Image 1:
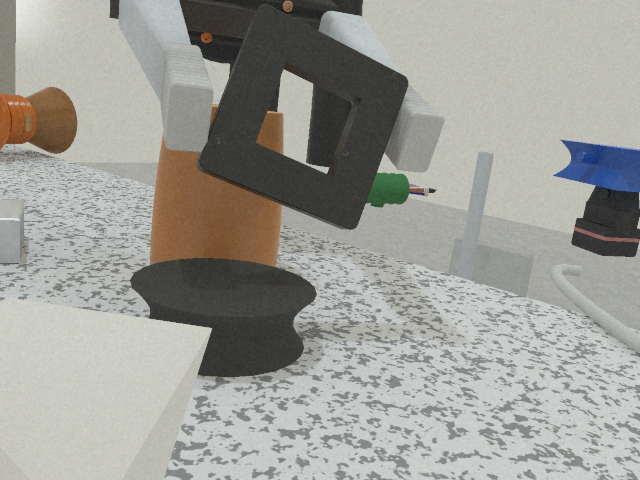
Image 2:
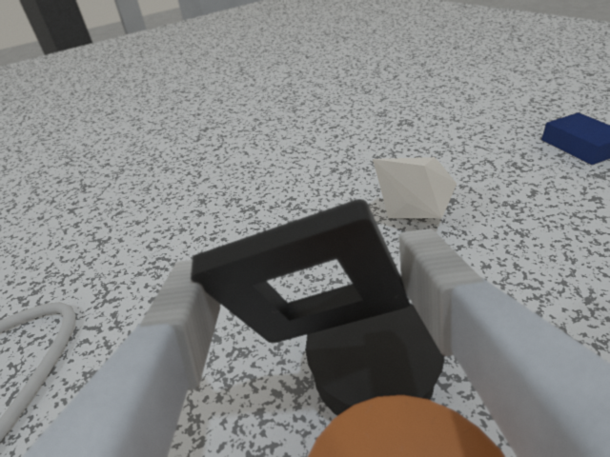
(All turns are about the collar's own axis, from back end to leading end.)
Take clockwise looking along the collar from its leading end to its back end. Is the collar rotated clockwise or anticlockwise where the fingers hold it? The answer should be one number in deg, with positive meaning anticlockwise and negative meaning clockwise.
-18

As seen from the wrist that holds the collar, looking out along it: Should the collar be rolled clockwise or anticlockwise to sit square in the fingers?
Clockwise
